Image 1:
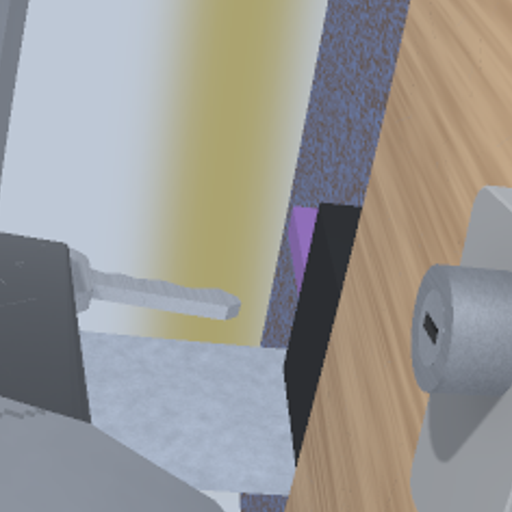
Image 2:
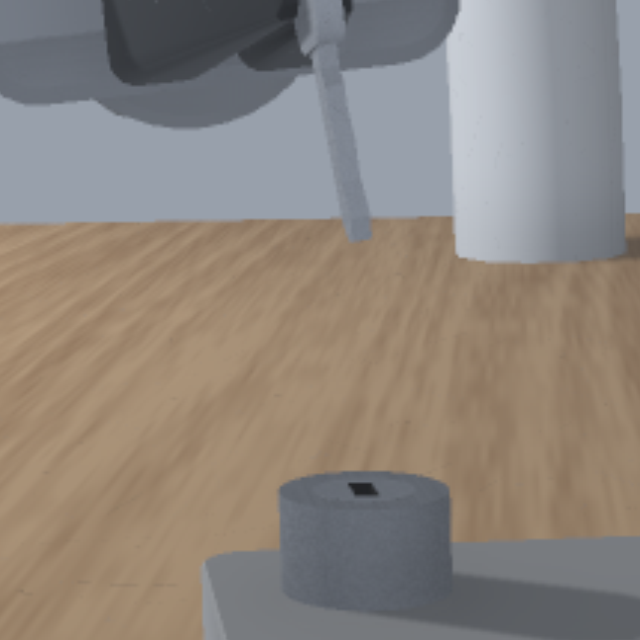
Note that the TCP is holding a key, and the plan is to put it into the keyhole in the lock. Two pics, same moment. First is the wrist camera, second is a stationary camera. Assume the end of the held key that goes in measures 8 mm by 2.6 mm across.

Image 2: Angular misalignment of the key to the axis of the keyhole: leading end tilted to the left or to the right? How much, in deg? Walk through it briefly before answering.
Leading end at (360, 240)
30 mm back along its center line: (319, 24)
If it were straight, that would be at (354, 18)
The difference has a component of 35.1 px to the left
At about 7.5 px/mm, that's 35.1 / 7.5 = 4.7 mm
Its rear end leans asin(4.7 / 30) = 9° that way, so its leading end points to the right
Final answer: right, 9 degrees
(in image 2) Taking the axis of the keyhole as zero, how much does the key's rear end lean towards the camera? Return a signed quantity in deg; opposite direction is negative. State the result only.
-7
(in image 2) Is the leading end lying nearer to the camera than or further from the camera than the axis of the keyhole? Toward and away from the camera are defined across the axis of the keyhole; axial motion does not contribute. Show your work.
Image 2: leading end at (360, 240), keyhole at (363, 489)
Image 1: leading end at (237, 306), keyhole at (430, 328)
Let g be the gap along the axis, d the offset away from image 2's camera, and s the offset to the right in image 2
s ≈ 0.6 mm
In image 2 it looks 33.3 mm out along the axis: 0.97 g + 0.23 d = 33.3
In image 1 it looks -0.9 mm across the axis (down is positive): 0.53 d + 0.85 s = -0.9
Solving: g = 35.0 mm, d = -2.7 mm
Final answer: nearer
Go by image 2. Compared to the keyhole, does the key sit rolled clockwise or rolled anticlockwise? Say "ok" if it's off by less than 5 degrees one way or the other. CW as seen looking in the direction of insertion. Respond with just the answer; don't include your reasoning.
ok
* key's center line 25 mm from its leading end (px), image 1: (99, 283)
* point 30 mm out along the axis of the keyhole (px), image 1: (266, 314)
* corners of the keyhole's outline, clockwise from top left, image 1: (426, 310), (438, 330), (435, 346), (423, 326)
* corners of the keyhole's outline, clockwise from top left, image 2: (347, 483), (370, 482), (380, 496), (356, 497)
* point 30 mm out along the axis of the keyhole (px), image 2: (357, 273)
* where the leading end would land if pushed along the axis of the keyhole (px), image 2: (367, 494)
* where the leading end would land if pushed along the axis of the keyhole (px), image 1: (426, 322)
